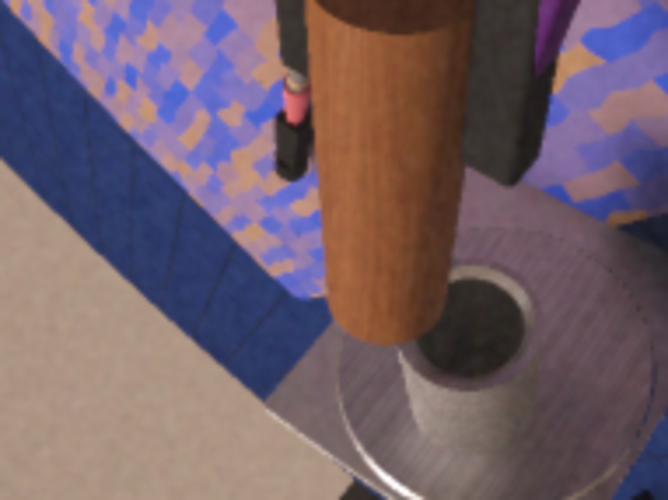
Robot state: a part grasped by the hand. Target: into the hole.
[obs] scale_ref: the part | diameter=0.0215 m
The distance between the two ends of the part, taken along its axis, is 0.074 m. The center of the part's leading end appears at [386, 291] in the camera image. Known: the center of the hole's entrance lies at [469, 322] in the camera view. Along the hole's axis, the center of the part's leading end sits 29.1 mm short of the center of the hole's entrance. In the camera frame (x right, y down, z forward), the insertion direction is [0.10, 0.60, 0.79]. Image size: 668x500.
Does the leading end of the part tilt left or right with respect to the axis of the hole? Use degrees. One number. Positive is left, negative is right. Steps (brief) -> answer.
Leading end at [386, 291]
50 mm back along its center line: [393, 109]
If it were straight, that would be at [346, 110]
The difference has a component of 46.7 px right
At about 7.48 px/mm, that's 46.7 / 7.48 = 6.2 mm
Its rear end leans asin(6.2 / 50) = 7° that way, so its leading end points left
Answer: 7
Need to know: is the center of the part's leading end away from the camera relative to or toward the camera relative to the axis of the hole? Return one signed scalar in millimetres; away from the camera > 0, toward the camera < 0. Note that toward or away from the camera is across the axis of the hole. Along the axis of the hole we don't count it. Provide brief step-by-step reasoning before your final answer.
Leading end at [386, 291], hole at [469, 322]
Gap along the axis ≈ 29.1 mm
Pushed straight in, it lands at [401, 358]
Its miss has a component of 26.6 px toward the camera
Scale that way ≈ 4.27 px/mm
Offset = 26.6 / 4.27 = 6.2 mm
Answer: -6.2
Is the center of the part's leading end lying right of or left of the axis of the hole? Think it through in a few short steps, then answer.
Leading end at [386, 291], hole at [469, 322]
Gap along the axis ≈ 29.1 mm
Pushed straight in, it lands at [401, 358]
Its miss has a component of 72.1 px left
Scale that way ≈ 4.77 px/mm
Offset = 72.1 / 4.77 = 15.1 mm
Answer: Left
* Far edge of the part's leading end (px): [381, 241]
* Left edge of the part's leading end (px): [326, 296]
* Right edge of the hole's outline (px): [524, 313]
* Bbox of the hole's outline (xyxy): [413, 273, 524, 373]
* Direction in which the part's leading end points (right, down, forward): [-0.02, 0.60, 0.80]
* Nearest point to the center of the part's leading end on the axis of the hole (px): [464, 250]
